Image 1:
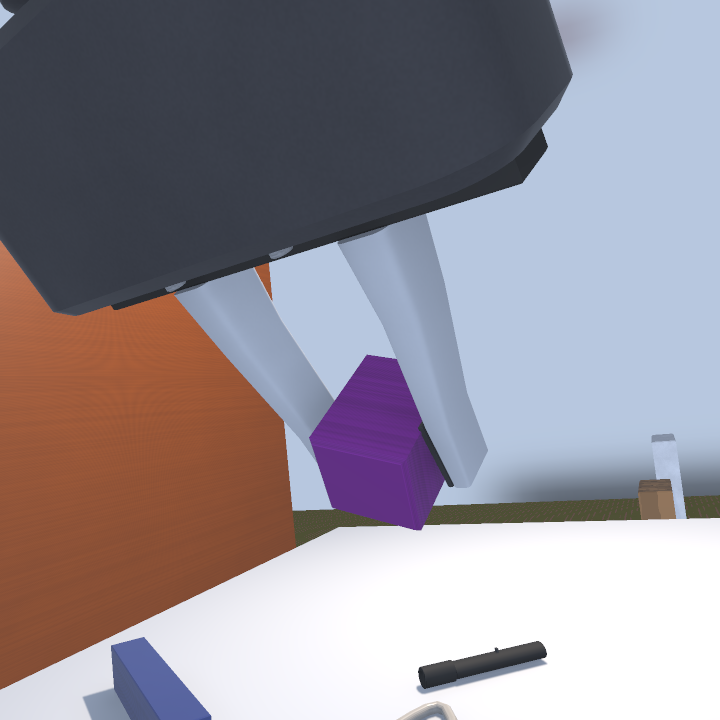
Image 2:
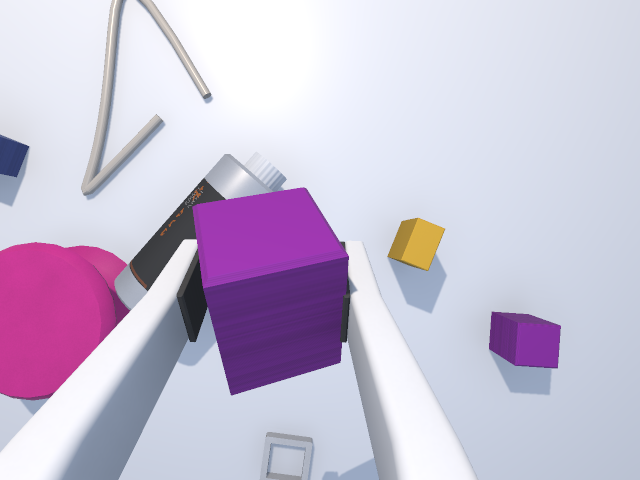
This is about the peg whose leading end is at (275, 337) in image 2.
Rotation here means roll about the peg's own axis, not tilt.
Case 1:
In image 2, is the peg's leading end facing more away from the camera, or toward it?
away
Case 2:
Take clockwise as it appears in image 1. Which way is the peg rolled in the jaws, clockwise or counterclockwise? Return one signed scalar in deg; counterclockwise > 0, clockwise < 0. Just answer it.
-19
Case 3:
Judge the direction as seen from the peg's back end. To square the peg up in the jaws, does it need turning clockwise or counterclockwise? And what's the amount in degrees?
clockwise, 19°
